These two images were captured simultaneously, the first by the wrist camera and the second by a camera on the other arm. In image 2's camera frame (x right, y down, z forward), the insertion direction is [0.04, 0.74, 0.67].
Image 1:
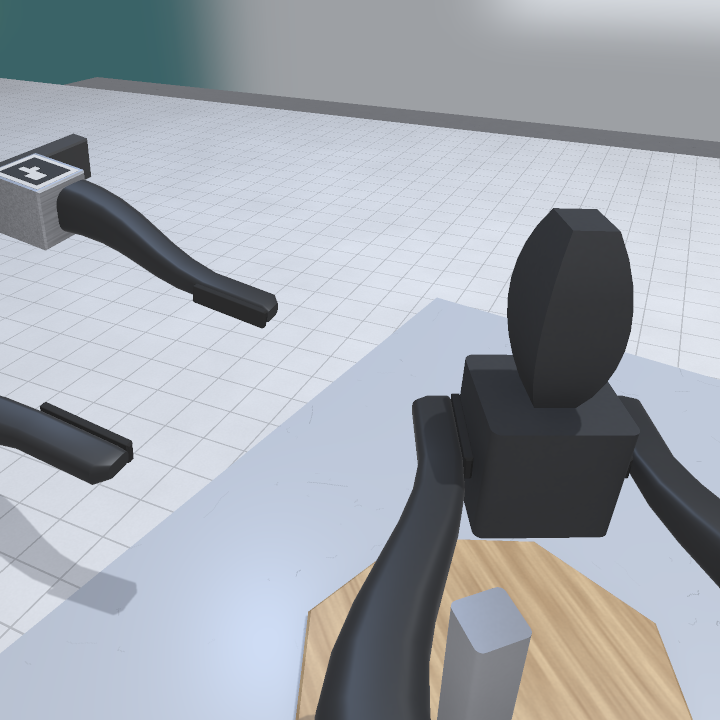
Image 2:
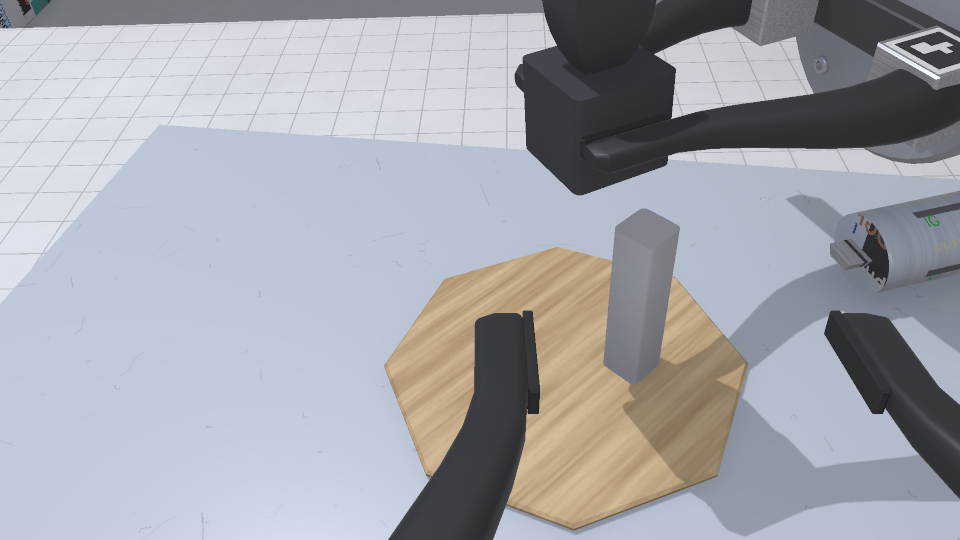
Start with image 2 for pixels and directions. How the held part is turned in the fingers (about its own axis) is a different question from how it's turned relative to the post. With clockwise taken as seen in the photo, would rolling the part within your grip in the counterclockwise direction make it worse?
Yes

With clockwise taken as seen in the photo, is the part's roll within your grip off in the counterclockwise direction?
Yes

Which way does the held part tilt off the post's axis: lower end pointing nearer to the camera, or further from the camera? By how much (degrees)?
Nearer, 1°

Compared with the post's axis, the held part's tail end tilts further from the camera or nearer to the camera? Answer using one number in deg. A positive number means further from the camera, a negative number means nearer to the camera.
1

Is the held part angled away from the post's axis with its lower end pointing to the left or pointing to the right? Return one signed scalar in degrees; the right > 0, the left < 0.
2

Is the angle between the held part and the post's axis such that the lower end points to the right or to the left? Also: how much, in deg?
Right, 2°

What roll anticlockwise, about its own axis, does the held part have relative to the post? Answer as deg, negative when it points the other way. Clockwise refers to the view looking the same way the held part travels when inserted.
-17

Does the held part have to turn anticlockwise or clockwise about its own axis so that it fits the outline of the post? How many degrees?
Anticlockwise, 17°
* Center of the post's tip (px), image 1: (490, 618)
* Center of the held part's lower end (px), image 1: (523, 491)
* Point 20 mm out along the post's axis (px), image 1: (503, 545)
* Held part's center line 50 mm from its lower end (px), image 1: (581, 239)
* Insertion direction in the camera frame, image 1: [-0.01, 0.84, 0.54]
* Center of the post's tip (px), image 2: (647, 227)
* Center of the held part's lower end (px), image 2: (595, 155)
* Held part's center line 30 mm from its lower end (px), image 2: (597, 29)
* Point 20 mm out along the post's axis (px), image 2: (655, 159)
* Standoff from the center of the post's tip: 21.0 mm
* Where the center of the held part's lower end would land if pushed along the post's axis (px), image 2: (590, 228)
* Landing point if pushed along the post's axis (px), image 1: (509, 566)

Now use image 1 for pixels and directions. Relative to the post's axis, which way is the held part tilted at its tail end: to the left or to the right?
Right

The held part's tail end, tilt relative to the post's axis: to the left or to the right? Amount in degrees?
Right, 2°

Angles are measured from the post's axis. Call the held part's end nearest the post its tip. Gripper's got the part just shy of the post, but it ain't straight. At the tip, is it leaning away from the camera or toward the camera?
Toward
